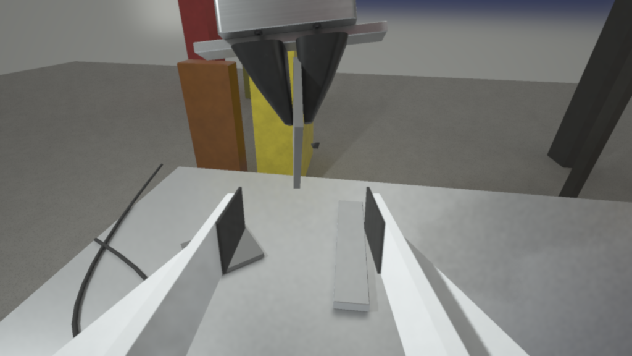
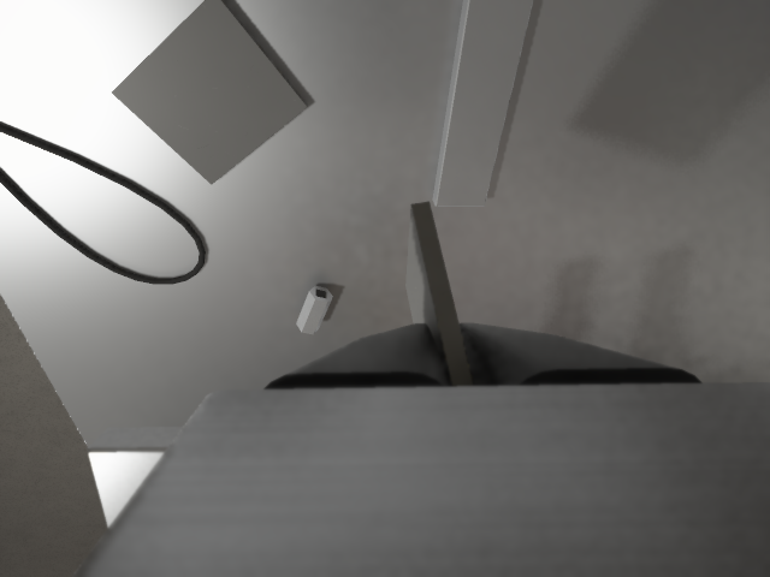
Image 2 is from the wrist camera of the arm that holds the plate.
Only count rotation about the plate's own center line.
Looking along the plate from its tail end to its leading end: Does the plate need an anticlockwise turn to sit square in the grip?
No
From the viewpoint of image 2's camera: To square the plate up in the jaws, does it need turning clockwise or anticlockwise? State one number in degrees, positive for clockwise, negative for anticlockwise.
9.1
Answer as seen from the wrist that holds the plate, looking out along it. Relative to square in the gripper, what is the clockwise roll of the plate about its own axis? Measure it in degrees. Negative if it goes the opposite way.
-9.1
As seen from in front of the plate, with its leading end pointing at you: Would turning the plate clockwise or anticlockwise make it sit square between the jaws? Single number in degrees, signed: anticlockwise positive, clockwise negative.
9.1
